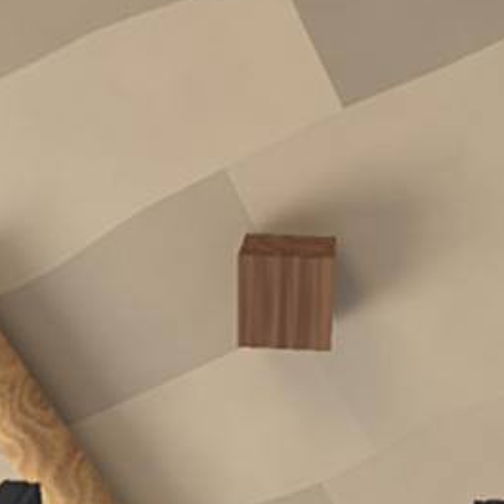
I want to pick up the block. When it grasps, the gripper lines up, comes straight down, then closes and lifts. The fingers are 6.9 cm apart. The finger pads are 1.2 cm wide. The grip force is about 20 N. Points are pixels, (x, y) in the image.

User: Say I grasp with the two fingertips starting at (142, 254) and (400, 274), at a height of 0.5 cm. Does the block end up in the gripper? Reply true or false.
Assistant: true
